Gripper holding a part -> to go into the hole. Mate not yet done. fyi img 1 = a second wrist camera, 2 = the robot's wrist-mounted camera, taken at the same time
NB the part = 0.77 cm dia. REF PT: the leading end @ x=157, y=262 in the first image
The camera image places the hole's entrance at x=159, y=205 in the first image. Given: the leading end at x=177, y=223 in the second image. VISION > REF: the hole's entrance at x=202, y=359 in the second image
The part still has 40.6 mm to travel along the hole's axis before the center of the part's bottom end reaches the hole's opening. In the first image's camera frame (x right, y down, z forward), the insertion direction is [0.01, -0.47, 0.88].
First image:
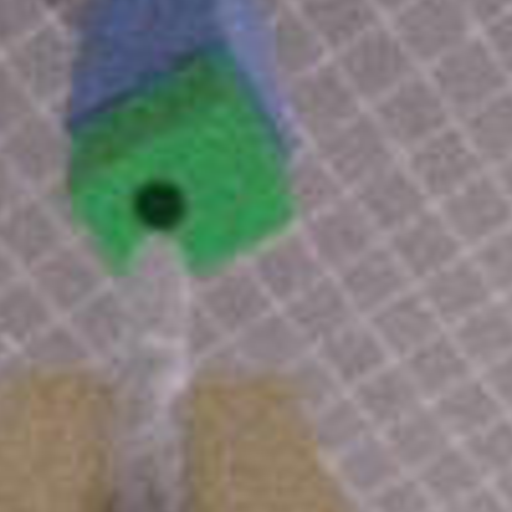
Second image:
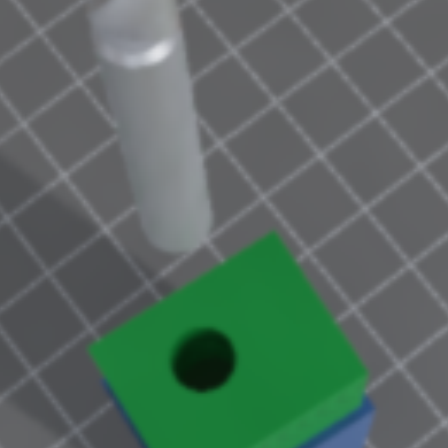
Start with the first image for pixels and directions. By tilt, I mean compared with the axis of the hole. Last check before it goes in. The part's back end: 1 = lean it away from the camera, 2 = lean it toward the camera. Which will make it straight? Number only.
1
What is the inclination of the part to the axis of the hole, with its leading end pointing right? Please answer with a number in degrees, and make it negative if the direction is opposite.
0
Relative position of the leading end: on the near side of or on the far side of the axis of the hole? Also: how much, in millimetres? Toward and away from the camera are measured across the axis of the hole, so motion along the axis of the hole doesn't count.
8.1 mm to the near side
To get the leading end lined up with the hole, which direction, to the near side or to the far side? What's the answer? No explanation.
Far side
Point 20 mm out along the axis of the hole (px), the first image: x=158, y=255
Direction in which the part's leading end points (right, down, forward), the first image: [0.01, -0.34, 0.94]
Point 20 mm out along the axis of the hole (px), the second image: x=192, y=331
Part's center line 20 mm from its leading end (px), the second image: x=160, y=142
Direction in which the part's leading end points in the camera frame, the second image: [0.01, 0.31, 0.95]
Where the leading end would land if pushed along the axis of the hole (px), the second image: x=202, y=300
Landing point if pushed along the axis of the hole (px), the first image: x=159, y=158
